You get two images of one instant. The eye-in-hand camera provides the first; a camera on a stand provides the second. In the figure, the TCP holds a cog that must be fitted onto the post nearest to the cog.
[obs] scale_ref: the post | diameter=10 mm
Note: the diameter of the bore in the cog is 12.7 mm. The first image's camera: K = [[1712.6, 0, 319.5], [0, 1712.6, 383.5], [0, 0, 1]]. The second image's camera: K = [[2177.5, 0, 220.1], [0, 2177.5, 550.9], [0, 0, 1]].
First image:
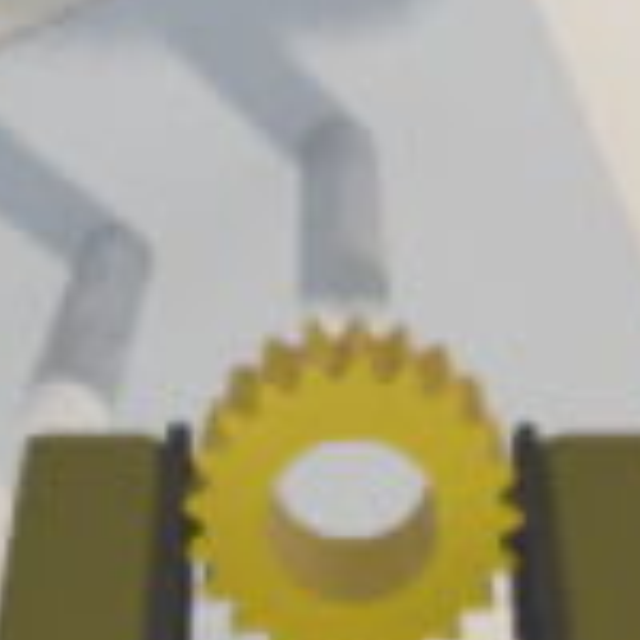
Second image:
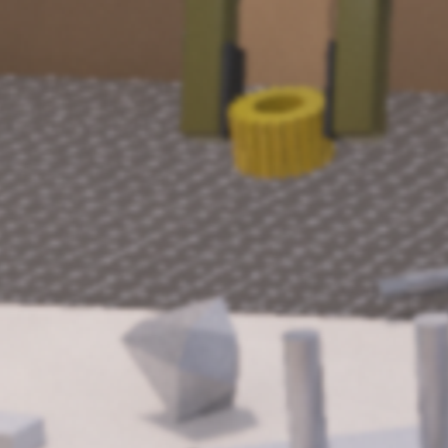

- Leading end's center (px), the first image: [350, 464]
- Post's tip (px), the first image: [343, 294]
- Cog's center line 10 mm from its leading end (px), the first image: [351, 505]
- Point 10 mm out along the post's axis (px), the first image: [345, 330]
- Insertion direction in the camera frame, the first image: [0.00, -0.40, 0.91]
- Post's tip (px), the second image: [301, 334]
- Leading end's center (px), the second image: [285, 159]
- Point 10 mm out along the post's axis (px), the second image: [298, 295]
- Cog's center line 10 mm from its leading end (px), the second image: [280, 120]
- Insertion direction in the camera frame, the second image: [0.08, 0.91, 0.40]
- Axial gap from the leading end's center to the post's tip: 45.1 mm
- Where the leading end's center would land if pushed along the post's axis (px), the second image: [297, 337]
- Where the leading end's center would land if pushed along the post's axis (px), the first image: [343, 271]
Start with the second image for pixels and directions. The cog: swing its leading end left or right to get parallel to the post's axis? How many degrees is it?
2° left
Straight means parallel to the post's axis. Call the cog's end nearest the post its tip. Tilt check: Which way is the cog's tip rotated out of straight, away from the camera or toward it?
The tip is rotated 8° away from the camera.
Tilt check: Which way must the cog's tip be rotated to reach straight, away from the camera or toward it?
The tip must be rotated 8° toward the camera.
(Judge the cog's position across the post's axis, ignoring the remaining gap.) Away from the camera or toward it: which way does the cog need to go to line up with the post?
away
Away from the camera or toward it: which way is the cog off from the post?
toward
